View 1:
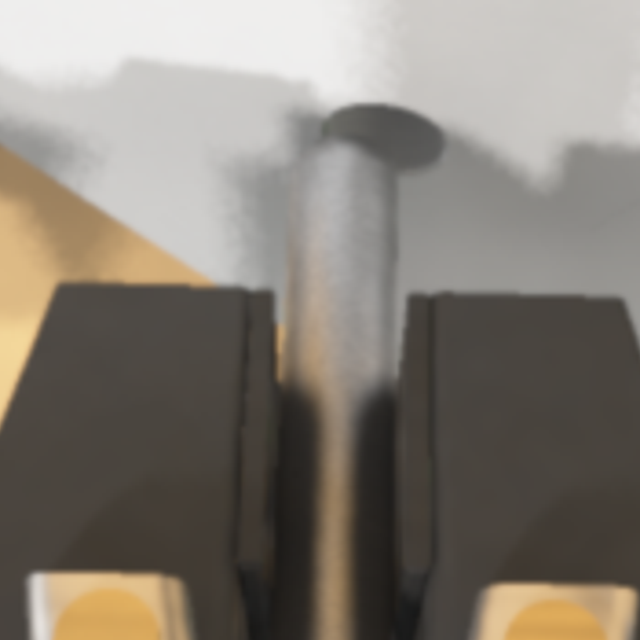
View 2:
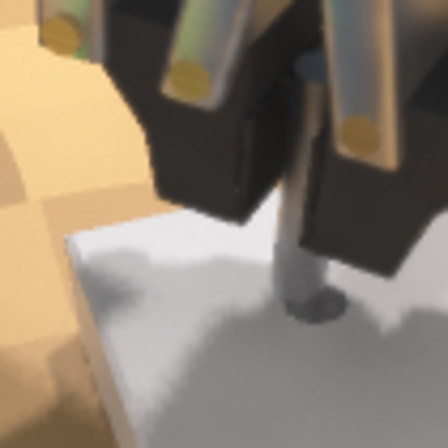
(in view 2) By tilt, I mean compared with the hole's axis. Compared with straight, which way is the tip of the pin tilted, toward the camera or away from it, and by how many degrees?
Away from the camera, 2°
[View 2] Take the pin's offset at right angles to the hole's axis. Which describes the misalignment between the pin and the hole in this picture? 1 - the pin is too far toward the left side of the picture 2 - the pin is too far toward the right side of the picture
1
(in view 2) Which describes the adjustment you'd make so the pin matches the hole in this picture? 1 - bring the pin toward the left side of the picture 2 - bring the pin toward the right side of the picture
2
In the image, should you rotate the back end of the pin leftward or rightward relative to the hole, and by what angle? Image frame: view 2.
Leftward, 9°
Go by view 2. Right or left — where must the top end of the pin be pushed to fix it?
It must be pushed to the left.
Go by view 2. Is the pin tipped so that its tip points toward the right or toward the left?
Its tip points toward the left.
